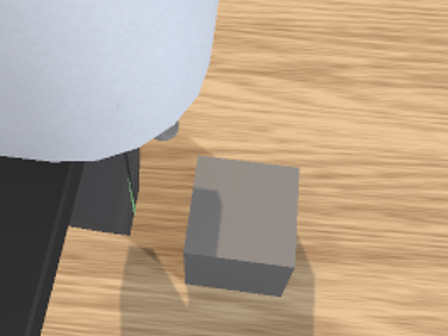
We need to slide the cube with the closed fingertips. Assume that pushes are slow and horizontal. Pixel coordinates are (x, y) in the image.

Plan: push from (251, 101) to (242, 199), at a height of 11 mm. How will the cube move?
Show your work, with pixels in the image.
In the image, it goes mostly down.
The center of mass is at (240, 227). Projected to the push's height, it's at (239, 231).
The push's line passes through the center of mass.
Pushing down, through the center of mass, slides it with almost no turn.
Answer: It slides along with almost no turn.
